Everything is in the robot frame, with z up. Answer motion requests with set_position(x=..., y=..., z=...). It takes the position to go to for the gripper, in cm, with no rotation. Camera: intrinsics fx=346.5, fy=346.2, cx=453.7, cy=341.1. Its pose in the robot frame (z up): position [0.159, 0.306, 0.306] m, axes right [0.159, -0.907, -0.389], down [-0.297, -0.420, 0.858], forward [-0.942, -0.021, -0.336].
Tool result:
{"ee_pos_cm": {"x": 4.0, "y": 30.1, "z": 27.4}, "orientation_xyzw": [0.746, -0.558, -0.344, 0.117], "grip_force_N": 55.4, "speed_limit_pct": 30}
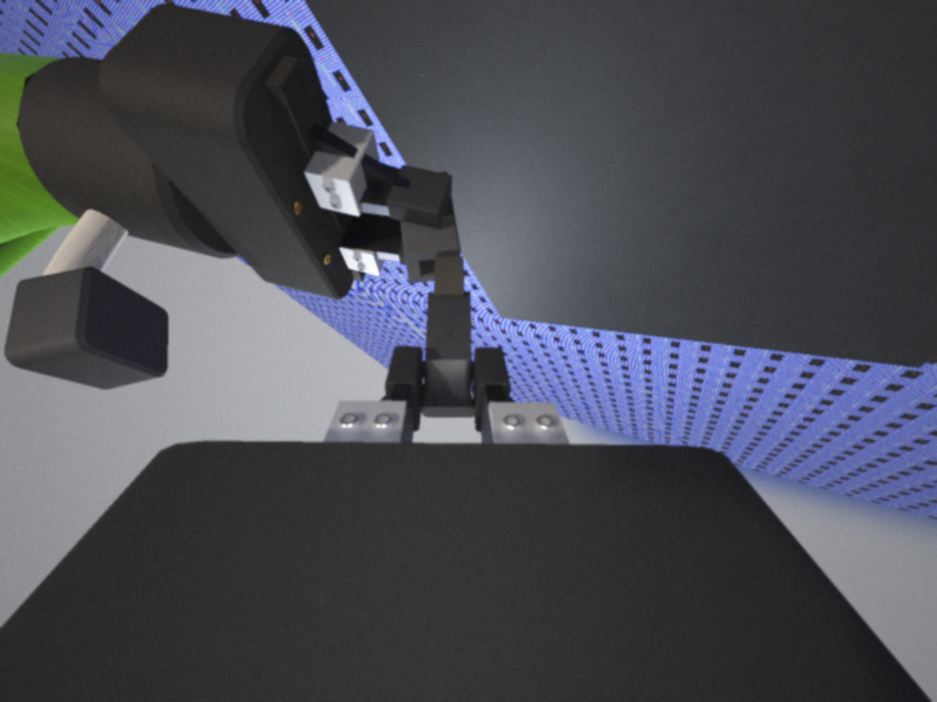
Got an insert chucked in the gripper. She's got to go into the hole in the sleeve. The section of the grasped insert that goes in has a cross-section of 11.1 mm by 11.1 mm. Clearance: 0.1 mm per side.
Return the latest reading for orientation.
[0.746, -0.558, -0.344, 0.117]
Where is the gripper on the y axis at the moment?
30.1
